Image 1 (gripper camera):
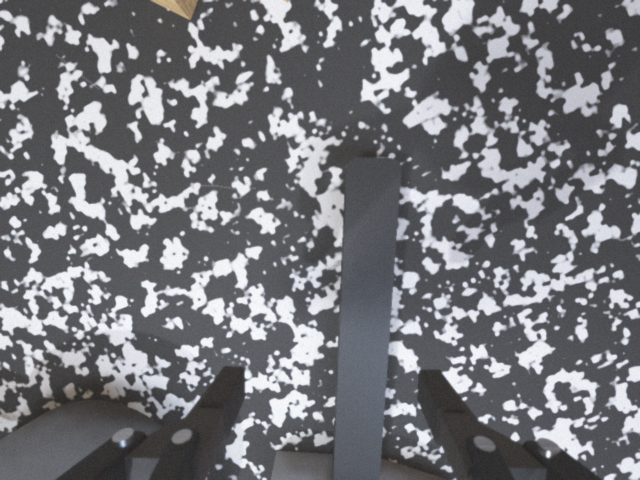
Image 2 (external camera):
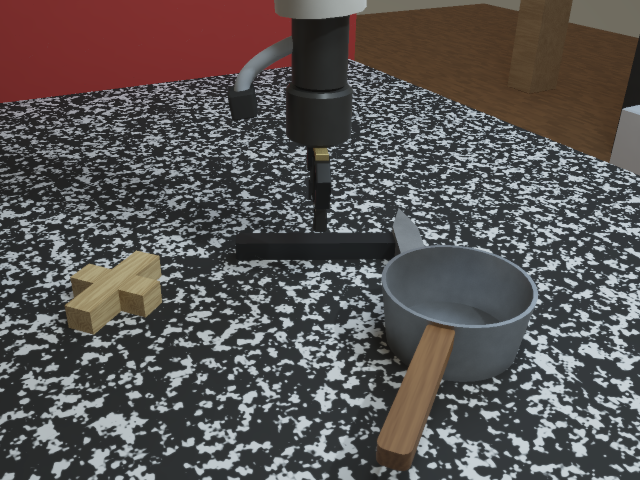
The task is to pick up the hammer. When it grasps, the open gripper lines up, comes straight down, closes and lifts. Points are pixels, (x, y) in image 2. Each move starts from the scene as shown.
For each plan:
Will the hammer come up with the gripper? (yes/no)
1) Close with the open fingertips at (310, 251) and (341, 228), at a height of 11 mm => no
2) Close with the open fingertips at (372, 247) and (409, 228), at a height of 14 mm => no
